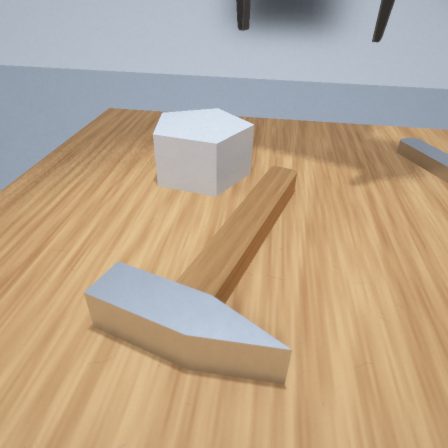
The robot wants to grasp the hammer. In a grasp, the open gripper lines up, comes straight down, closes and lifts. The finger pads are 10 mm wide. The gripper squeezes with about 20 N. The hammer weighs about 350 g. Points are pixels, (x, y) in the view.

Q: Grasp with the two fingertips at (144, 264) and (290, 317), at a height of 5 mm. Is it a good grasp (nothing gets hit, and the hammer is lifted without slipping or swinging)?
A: Yes.
